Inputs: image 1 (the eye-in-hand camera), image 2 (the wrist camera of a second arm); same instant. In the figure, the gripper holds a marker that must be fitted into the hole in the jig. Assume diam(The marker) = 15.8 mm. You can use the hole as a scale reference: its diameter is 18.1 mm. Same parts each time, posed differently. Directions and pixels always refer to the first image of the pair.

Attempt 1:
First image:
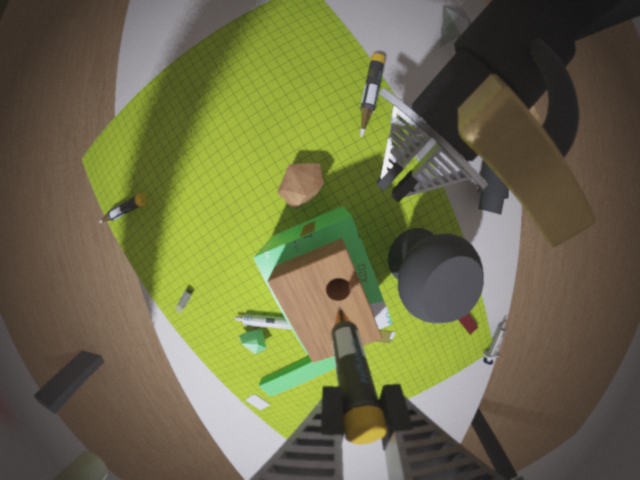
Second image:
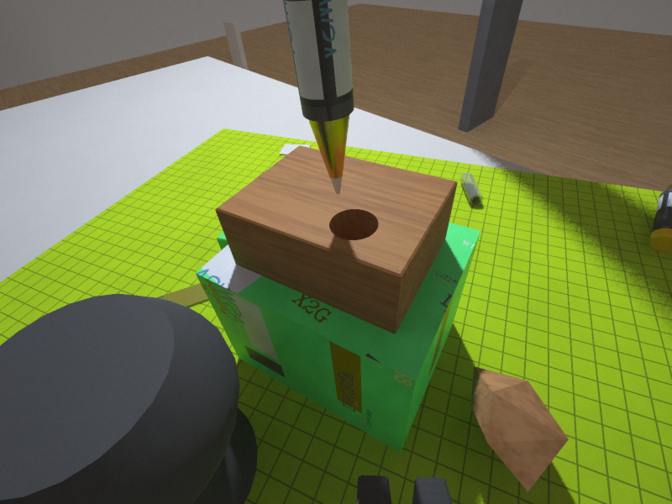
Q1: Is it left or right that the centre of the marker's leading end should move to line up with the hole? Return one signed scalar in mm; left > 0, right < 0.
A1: -1.3

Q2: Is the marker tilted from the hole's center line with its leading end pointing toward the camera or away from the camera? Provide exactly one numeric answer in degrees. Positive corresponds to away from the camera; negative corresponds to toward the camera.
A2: -1

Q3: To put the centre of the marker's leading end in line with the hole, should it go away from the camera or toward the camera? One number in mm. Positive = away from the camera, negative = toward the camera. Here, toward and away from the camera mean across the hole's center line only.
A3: -8.6
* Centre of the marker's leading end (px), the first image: (339, 306)
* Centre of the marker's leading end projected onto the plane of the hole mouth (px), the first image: (338, 300)

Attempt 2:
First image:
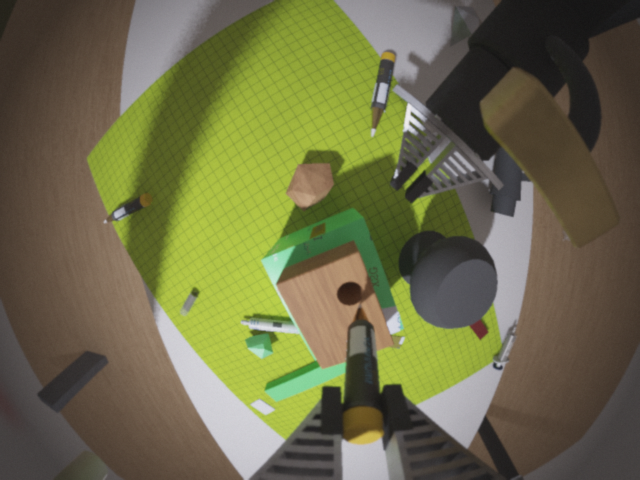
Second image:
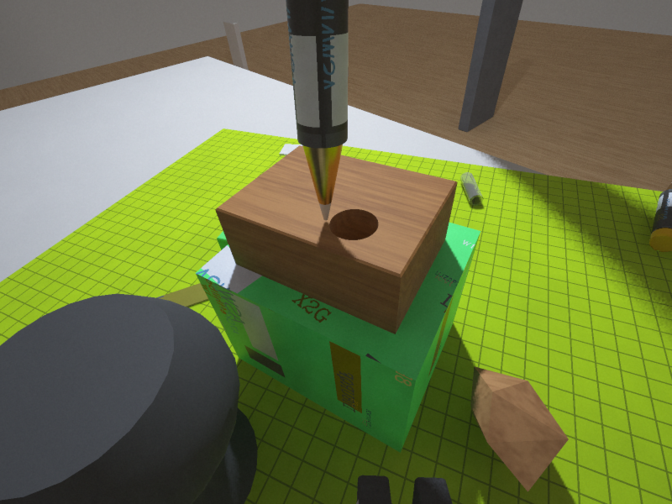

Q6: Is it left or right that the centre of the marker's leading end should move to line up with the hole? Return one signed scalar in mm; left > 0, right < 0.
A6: +4.9

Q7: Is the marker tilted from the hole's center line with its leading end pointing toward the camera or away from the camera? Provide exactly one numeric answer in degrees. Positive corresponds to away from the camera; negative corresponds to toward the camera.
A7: -1

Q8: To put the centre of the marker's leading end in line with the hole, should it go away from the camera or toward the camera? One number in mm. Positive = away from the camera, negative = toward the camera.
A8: -9.3
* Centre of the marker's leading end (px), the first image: (360, 304)
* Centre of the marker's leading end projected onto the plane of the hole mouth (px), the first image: (359, 303)
